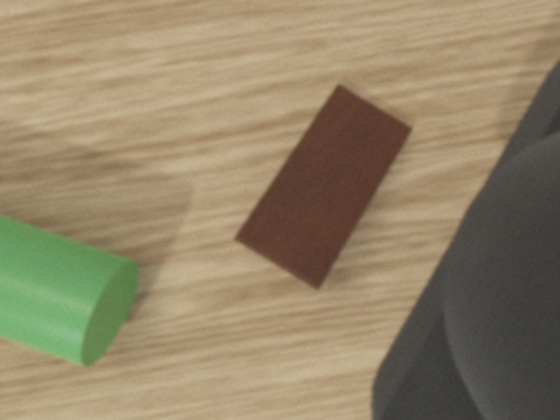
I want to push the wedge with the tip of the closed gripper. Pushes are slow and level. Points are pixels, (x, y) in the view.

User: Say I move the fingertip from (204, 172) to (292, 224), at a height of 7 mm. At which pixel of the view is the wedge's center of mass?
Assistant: (316, 201)

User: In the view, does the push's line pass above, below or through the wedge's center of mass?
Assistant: Below it

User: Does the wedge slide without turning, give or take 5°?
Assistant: No
